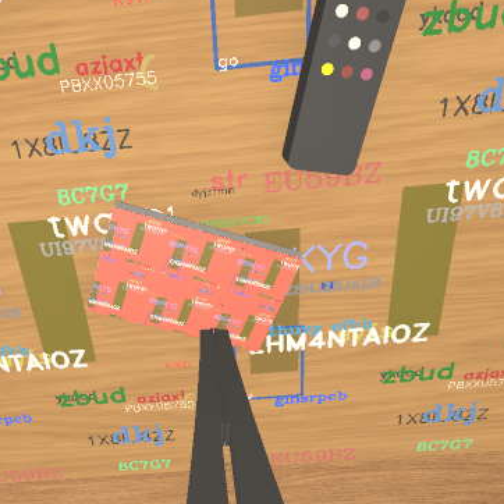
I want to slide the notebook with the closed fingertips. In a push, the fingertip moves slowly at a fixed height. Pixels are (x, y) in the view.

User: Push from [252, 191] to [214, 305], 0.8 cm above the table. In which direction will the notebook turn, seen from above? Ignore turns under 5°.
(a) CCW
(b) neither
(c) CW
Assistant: c
